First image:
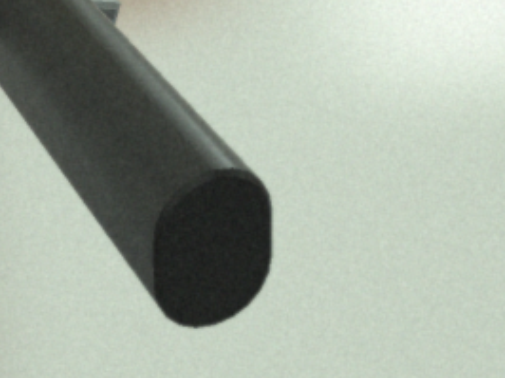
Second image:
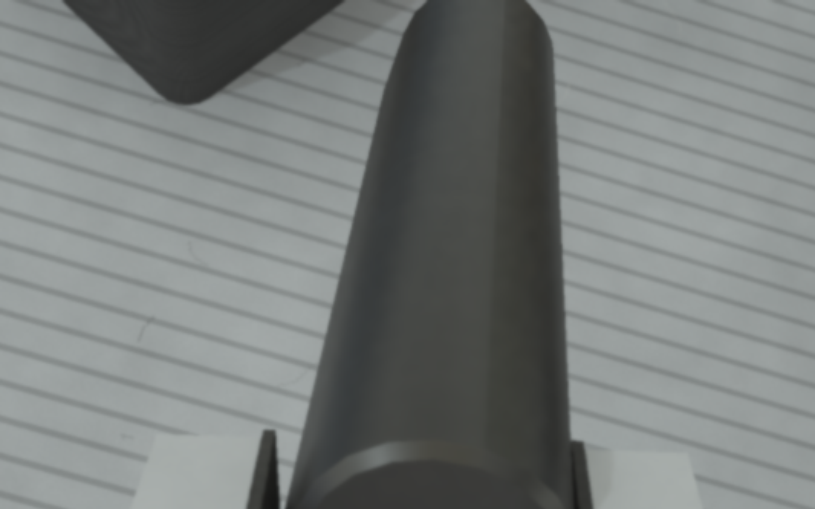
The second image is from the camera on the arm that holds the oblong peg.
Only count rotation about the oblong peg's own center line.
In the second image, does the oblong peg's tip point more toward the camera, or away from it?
away
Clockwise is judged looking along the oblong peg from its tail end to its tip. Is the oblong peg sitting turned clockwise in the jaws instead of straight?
yes
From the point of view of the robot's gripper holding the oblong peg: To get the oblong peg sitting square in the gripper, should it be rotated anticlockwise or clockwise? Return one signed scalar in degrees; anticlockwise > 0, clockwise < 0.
18
